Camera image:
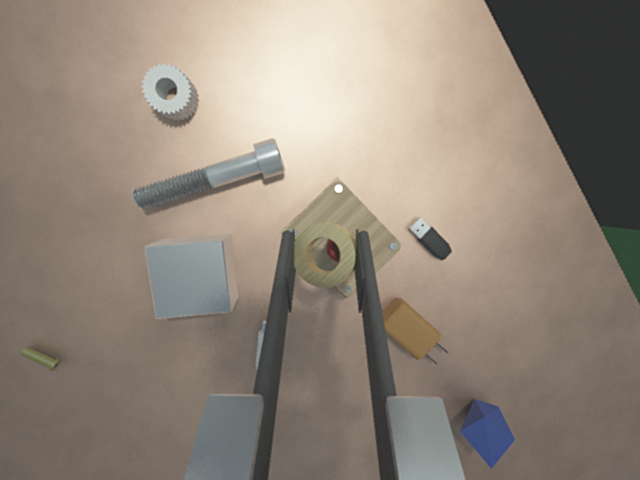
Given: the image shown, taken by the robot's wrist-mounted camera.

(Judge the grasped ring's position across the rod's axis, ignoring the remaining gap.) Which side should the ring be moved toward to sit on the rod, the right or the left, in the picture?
right
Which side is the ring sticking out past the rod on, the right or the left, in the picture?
left
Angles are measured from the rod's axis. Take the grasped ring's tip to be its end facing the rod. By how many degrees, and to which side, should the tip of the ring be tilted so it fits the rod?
16° to the left
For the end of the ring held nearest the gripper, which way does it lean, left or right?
left
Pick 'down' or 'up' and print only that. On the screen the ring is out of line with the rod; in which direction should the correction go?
up
